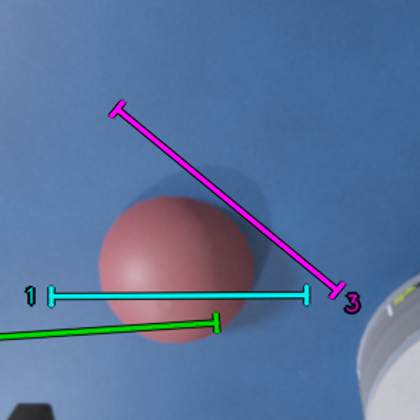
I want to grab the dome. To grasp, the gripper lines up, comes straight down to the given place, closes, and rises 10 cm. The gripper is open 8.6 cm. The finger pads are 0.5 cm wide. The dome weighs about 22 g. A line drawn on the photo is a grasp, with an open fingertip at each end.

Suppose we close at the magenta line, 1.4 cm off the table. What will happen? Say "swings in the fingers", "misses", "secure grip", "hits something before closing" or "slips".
misses
